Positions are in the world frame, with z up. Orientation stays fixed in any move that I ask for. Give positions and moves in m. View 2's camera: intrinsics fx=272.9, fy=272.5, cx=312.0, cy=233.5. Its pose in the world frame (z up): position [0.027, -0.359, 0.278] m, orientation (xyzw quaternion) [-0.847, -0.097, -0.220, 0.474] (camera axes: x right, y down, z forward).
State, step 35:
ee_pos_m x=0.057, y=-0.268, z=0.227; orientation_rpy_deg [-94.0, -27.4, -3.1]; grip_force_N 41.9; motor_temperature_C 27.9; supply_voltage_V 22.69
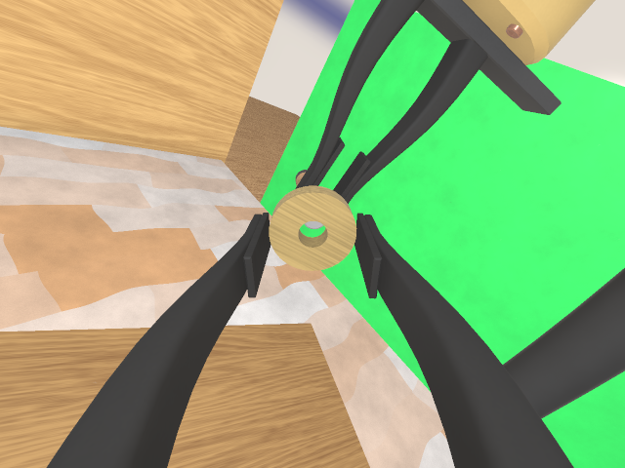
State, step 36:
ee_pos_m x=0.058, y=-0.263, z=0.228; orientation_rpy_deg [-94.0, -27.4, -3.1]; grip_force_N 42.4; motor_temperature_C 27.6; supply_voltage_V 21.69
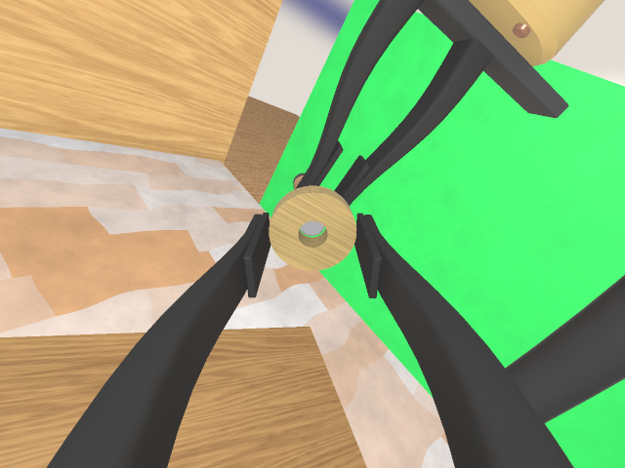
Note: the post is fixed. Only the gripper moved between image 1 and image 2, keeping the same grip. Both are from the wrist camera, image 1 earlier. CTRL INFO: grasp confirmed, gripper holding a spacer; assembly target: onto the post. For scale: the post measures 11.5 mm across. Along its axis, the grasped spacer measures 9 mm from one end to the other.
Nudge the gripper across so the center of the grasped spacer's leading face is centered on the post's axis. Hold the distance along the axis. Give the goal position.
x=0.059, y=-0.263, z=0.227
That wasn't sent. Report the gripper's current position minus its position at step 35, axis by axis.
x=0.001, y=0.005, z=0.001
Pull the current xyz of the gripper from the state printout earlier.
x=0.058, y=-0.263, z=0.228
